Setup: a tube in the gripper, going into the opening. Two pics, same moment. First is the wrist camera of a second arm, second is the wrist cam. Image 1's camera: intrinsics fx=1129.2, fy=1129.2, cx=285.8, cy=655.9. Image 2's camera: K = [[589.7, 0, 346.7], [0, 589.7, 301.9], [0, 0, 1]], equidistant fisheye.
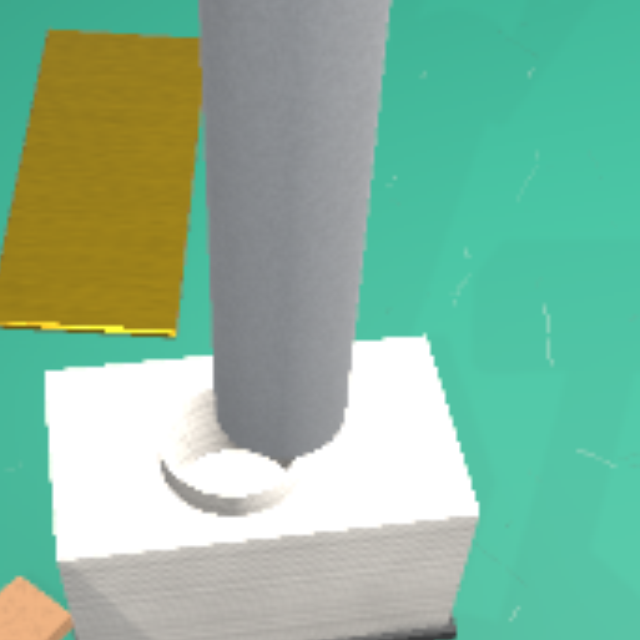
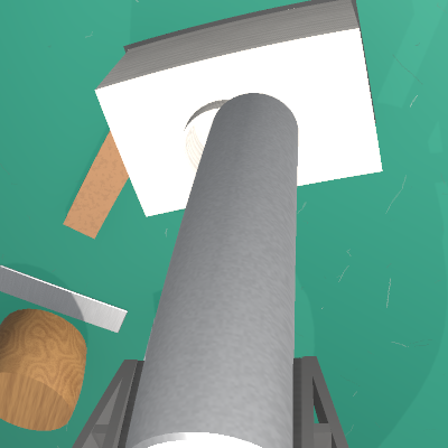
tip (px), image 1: (280, 407)
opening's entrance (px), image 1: (233, 436)
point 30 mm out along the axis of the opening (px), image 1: (231, 339)
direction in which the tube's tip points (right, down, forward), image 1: [-0.03, 0.50, 0.87]
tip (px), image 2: (254, 133)
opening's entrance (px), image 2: (226, 151)
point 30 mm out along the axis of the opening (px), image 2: (216, 194)
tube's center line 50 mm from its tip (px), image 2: (241, 210)
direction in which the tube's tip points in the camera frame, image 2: [-0.06, -0.67, 0.74]
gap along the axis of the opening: 1.7 mm
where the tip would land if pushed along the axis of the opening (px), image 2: (255, 131)
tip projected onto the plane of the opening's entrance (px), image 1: (280, 412)

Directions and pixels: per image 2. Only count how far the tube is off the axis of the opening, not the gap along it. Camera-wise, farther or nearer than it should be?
Nearer

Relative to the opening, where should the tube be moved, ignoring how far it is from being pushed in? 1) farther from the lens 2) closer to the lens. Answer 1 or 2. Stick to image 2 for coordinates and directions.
1
